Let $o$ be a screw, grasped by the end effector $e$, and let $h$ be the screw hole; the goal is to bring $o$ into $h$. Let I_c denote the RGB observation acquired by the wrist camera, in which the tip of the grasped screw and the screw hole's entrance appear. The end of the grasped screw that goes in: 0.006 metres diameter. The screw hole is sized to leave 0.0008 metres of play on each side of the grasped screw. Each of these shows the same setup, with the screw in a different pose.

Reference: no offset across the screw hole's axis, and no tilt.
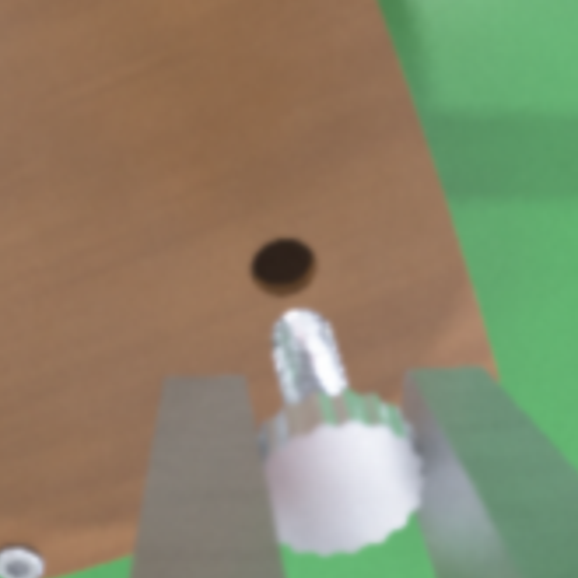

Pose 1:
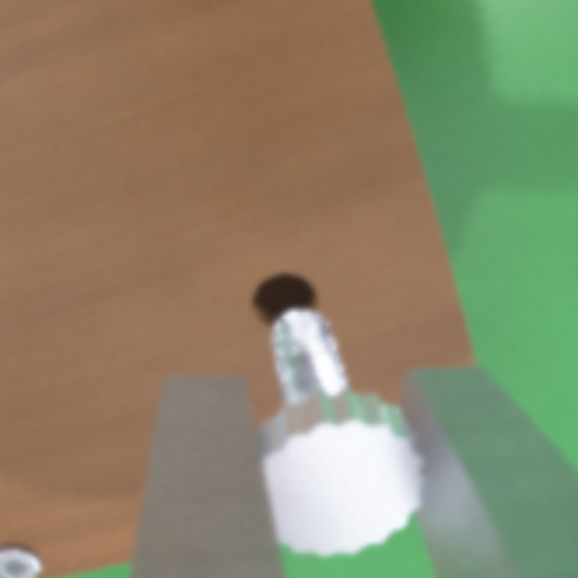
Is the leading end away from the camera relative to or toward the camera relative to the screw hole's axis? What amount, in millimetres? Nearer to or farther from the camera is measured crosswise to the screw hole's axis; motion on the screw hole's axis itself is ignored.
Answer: Toward, 5.3 mm
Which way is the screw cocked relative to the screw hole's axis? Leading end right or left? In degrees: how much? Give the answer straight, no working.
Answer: Left, 4 degrees
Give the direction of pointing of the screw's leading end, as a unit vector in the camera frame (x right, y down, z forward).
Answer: [-0.01, -0.49, 0.87]
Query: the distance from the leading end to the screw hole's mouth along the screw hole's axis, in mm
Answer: 15.5 mm
